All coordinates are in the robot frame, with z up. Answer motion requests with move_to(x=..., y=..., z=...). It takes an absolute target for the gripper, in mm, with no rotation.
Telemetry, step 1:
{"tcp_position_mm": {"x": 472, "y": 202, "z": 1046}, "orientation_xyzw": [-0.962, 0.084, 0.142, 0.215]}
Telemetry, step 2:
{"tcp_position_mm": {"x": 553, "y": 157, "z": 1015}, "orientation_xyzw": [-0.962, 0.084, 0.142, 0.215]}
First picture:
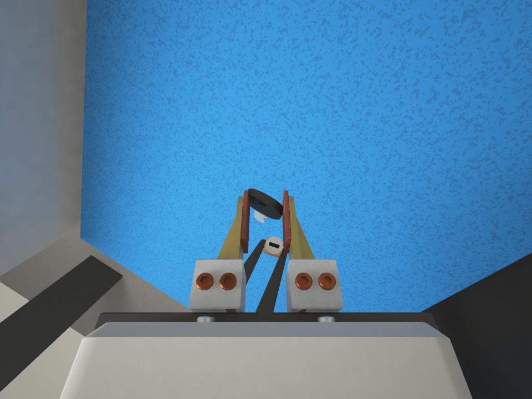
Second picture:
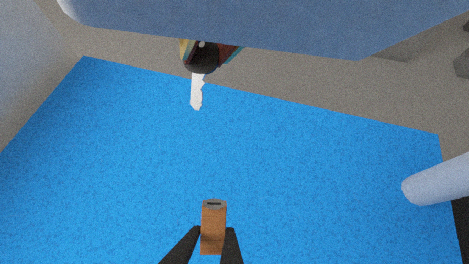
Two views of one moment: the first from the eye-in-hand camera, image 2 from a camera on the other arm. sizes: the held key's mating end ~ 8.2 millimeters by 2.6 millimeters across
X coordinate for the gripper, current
553
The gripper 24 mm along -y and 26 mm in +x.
move_to(x=579, y=133, z=1015)
